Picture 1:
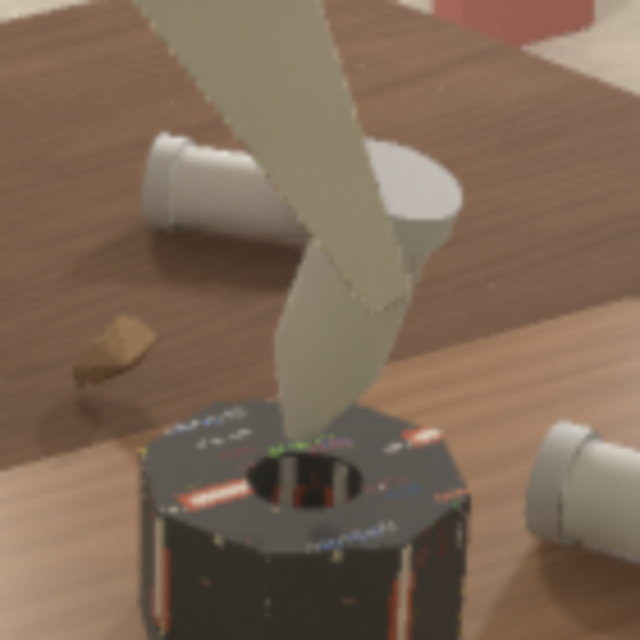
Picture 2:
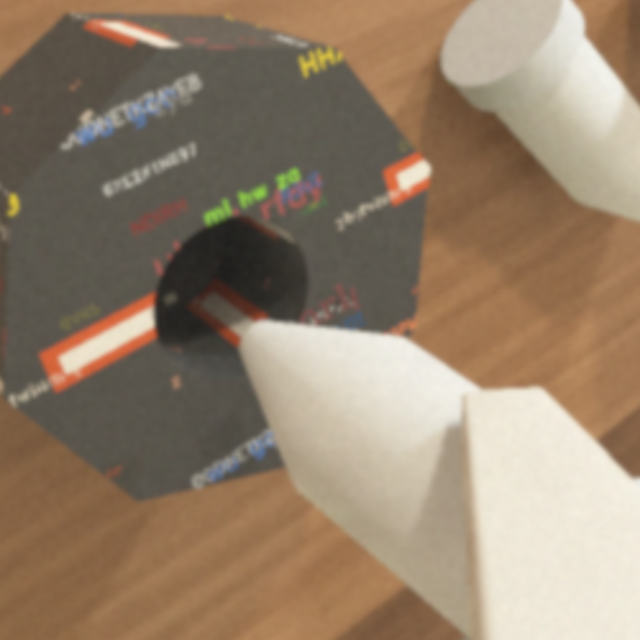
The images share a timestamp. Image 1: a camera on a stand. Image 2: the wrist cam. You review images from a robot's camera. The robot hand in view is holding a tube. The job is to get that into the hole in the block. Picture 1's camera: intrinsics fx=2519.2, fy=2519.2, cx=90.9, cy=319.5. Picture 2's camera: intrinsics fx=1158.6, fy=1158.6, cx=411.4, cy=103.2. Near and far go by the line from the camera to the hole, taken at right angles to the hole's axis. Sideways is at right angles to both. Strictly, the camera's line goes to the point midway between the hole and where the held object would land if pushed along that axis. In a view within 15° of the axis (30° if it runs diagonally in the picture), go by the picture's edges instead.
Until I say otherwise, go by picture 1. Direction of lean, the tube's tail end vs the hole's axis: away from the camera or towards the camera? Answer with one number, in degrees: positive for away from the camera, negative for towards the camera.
-8

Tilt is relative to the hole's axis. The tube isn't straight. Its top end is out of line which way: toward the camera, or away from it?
toward

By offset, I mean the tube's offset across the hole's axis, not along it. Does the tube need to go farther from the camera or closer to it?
Farther from the camera, by 2 mm.

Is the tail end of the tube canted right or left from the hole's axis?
right

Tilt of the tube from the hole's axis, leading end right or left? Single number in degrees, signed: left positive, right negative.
+15
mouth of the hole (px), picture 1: (304, 479)
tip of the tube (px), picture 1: (297, 434)
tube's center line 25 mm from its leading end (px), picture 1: (332, 342)
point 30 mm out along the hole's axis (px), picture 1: (310, 355)
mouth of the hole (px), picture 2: (233, 298)
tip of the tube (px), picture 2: (256, 339)
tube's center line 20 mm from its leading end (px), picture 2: (352, 413)
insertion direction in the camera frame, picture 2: [-0.57, -0.19, 0.80]
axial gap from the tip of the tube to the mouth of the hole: 12 mm
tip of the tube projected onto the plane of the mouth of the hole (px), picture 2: (218, 311)
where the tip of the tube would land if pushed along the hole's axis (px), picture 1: (295, 484)
